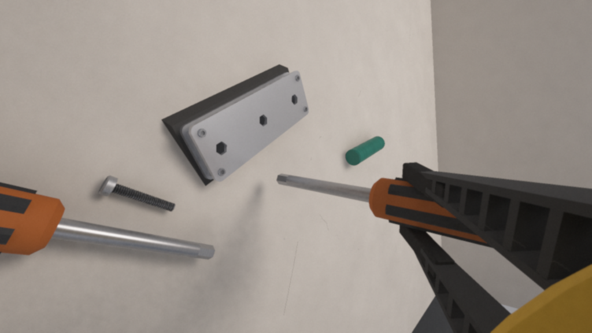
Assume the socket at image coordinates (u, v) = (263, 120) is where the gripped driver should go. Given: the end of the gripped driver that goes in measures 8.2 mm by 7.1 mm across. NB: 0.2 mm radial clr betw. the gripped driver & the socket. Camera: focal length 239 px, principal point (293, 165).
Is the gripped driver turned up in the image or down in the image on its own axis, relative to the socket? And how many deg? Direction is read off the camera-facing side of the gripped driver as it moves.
Hard to tell from this view: somewhere between 42° up and 14° up. I'd look again from closer, or from another side.

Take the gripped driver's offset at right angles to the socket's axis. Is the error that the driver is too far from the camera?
Yes

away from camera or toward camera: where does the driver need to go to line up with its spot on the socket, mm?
toward camera, 13 mm

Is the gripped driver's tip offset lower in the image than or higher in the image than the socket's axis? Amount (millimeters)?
Lower, 41 mm

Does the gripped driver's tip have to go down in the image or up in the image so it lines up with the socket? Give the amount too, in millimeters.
Up, 41 mm

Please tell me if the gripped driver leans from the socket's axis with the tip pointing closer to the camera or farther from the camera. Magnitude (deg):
Farther, 1°
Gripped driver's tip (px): (279, 178)
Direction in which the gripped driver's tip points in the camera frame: [-0.77, -0.10, 0.63]
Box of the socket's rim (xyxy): [259, 114, 267, 126]
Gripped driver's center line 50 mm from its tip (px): (340, 190)
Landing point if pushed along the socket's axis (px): (271, 177)
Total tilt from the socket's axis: 1°
